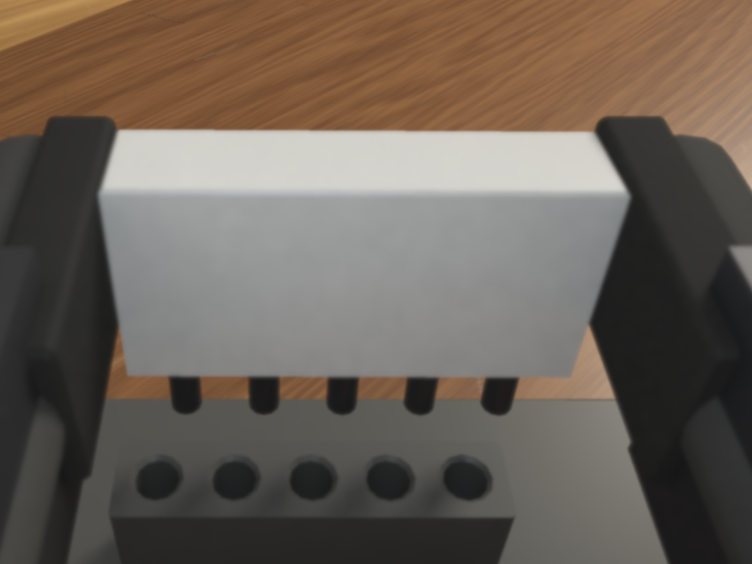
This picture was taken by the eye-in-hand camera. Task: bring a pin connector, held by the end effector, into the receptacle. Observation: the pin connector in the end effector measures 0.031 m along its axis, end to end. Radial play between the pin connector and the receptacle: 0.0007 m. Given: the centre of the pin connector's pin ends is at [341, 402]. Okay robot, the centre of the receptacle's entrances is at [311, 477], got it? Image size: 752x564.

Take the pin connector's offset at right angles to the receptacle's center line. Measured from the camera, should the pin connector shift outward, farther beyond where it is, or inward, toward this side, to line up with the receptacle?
Inward
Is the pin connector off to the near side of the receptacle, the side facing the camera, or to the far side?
far
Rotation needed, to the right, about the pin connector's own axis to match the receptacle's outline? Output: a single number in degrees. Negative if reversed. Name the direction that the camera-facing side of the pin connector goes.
0
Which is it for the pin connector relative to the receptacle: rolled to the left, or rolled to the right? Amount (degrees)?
0°
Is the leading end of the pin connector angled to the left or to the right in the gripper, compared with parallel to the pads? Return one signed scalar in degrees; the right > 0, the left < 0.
0
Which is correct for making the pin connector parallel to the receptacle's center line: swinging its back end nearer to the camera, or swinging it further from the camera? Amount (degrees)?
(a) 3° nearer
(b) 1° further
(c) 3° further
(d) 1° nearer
a
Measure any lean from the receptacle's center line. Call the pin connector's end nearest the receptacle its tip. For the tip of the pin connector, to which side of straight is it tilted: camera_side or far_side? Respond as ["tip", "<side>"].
["tip", "camera_side"]
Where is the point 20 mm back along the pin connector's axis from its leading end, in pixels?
[352, 257]
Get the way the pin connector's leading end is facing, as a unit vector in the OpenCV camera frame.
[-0.01, 0.79, 0.61]
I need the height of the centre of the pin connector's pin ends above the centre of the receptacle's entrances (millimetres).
5.9
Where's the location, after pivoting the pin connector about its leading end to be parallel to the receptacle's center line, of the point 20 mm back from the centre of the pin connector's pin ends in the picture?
[352, 264]
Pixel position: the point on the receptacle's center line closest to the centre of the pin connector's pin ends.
[312, 444]
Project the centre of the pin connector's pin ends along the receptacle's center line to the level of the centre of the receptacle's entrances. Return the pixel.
[338, 436]
